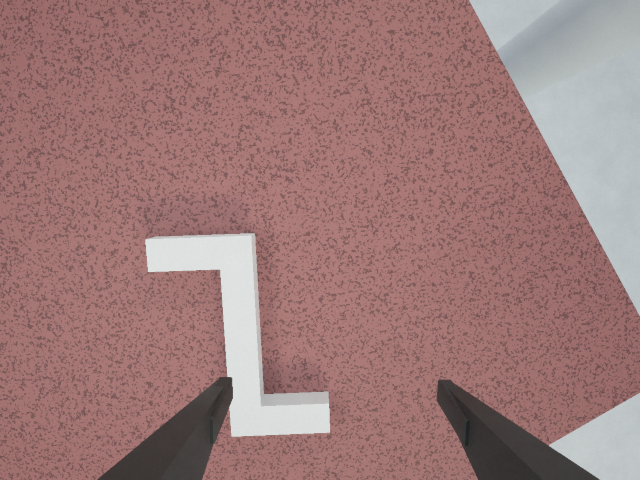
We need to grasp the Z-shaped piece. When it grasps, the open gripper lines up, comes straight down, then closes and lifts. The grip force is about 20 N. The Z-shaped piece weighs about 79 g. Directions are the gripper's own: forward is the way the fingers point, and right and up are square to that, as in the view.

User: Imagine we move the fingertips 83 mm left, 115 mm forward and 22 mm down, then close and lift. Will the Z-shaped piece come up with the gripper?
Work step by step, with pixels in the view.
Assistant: Open fingertips: [152, 332] and [267, 334]
Their height above the table: 7 mm
Way in: clear.
The fingers overlap it by 10 mm from their tips.
Width at the pads: 22 mm
Once gripped, the pads press on it head-on.
Weight: about 79 g
Center of mass: [243, 335], 1 mm horizontally from the middle of where it's gripped
The pads can hold that.
Answer: Yes.

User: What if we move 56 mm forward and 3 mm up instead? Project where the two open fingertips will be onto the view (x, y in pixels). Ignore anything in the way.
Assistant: [255, 331] and [403, 333]

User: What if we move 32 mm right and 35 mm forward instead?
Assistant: [311, 352] and [475, 354]
